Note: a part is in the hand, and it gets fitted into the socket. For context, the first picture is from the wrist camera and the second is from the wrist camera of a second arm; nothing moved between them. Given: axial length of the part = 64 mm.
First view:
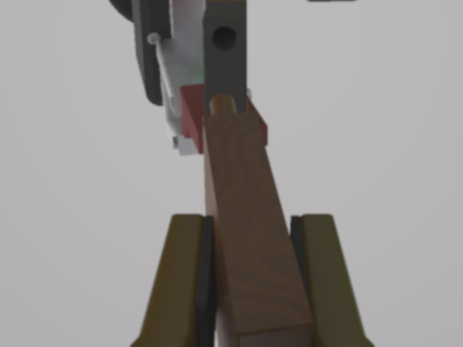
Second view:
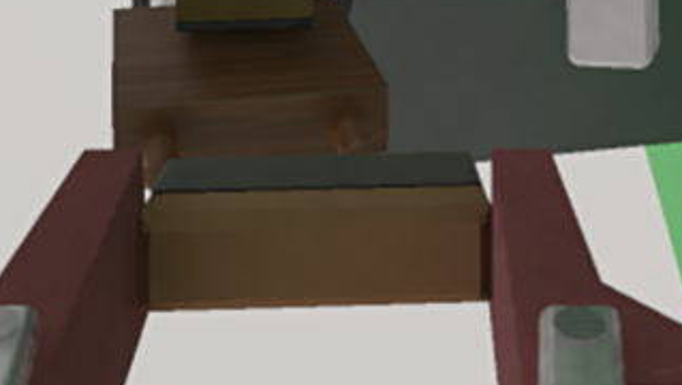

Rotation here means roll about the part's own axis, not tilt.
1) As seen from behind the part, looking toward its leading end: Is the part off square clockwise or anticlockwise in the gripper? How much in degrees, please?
clockwise, 0.9°
